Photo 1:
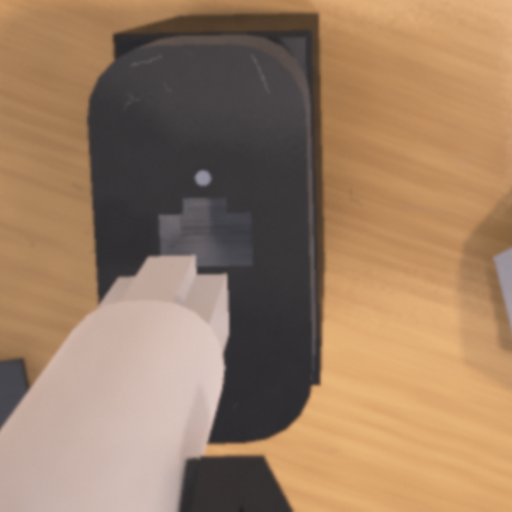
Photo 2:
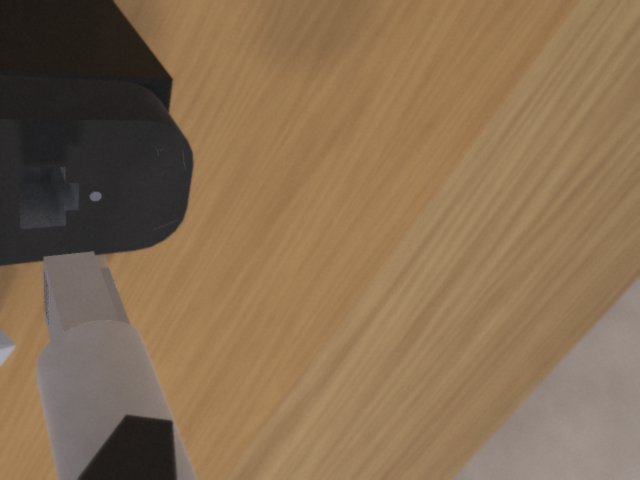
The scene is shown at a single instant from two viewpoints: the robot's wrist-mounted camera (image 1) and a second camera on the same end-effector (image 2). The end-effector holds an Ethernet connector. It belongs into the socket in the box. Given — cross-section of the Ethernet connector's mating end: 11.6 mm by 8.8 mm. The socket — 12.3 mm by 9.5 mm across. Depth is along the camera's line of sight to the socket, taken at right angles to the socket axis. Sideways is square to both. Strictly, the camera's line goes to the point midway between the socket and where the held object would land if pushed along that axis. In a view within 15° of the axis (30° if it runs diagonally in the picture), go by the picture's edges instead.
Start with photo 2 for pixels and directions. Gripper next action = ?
It's lined up and straight, so slide it straight in.
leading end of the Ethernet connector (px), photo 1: [174, 304]
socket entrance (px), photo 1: [206, 240]
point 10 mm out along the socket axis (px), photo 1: [194, 264]
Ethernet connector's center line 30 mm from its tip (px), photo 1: [102, 454]
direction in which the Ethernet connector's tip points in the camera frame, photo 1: [-0.03, -0.13, 0.99]
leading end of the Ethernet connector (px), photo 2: [68, 283]
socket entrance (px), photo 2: [42, 198]
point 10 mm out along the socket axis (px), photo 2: [52, 232]
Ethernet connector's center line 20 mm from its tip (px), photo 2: [99, 388]
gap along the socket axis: 23.0 mm
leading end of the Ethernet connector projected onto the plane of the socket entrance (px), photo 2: [42, 198]
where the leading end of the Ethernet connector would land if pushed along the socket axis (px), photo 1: [205, 240]
